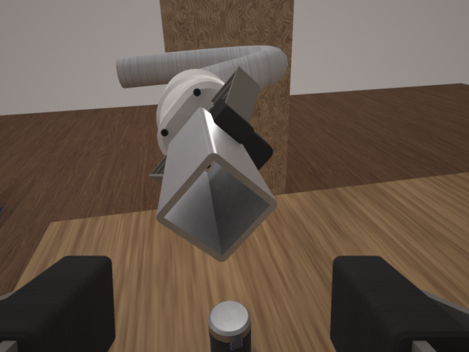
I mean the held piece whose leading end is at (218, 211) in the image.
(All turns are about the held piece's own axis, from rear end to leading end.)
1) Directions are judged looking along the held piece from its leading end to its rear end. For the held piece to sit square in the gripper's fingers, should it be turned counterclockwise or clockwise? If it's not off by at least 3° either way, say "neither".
neither
